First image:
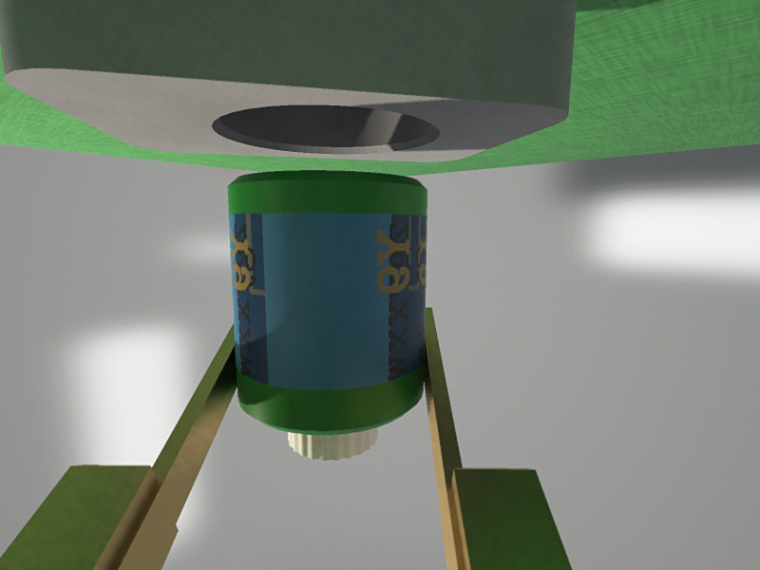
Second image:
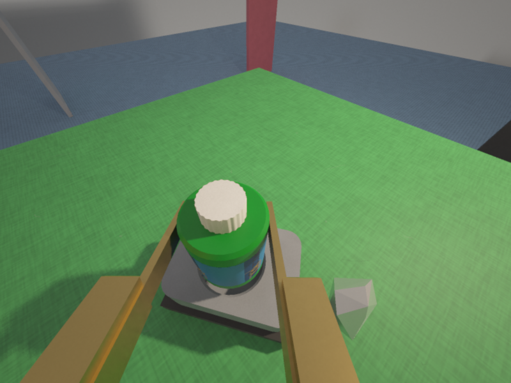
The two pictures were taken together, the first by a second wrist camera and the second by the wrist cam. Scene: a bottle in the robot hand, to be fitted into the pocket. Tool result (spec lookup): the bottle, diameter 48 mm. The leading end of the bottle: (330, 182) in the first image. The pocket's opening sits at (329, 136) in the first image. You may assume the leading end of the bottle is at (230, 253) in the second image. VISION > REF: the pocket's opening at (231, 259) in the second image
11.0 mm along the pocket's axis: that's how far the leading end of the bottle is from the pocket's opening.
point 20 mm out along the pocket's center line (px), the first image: (330, 219)
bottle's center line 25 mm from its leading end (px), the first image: (331, 282)
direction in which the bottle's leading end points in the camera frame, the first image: [0.00, -0.99, -0.14]
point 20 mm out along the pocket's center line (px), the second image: (229, 248)
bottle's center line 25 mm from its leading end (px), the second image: (227, 238)
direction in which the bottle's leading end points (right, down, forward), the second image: [0.00, 0.64, 0.77]
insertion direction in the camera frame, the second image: [0.00, 0.64, 0.76]
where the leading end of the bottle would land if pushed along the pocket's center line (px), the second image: (231, 259)
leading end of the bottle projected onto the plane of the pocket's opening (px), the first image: (329, 135)

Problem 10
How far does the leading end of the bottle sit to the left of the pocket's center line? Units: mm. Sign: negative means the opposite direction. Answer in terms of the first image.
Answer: 0.0

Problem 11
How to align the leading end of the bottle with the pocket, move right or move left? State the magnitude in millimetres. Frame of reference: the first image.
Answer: 0.0 mm
